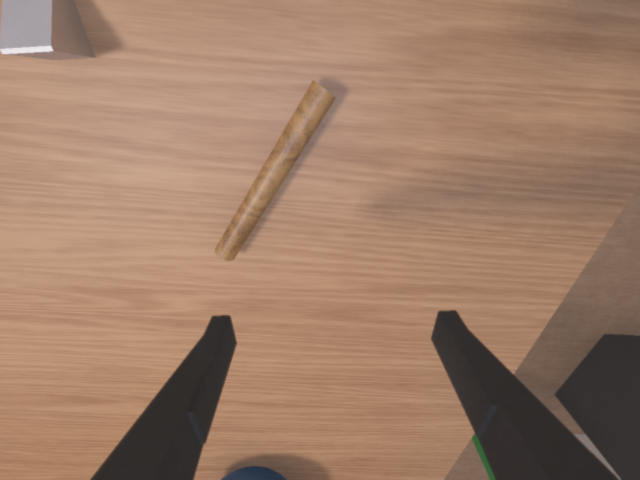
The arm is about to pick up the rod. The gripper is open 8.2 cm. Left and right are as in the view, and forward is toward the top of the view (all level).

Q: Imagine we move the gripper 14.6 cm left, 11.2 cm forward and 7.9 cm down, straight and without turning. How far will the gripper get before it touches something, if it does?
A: All the way

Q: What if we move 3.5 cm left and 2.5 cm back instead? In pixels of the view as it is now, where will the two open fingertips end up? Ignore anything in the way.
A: (164, 369) and (345, 365)

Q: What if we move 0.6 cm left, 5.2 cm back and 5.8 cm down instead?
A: (260, 318) and (378, 316)
